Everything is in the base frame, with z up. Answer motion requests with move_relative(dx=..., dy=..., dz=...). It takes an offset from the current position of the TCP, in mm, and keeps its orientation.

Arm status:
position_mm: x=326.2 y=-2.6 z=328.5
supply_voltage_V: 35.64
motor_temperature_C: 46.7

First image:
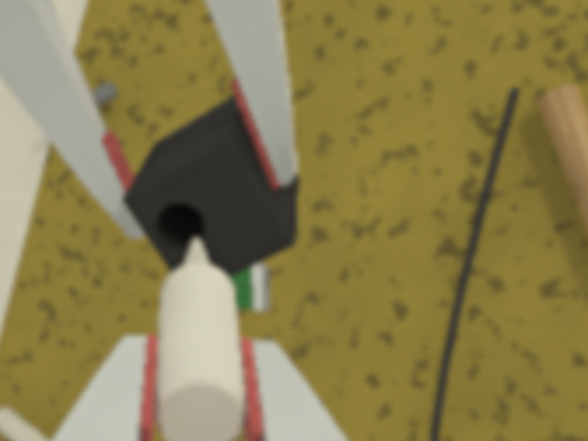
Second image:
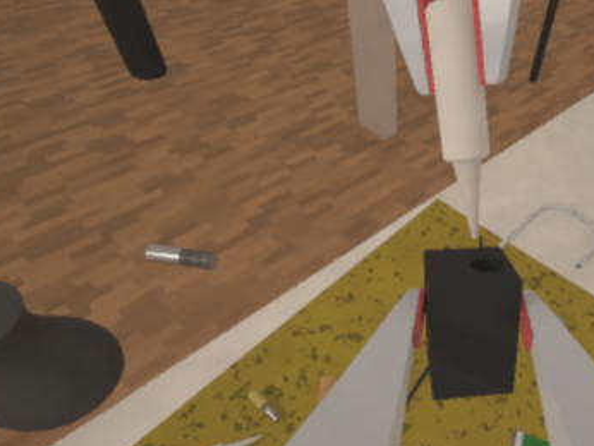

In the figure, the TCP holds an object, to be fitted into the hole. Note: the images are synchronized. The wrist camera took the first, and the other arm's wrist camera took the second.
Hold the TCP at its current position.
move_relative(dx=0.0, dy=0.0, dz=0.0)
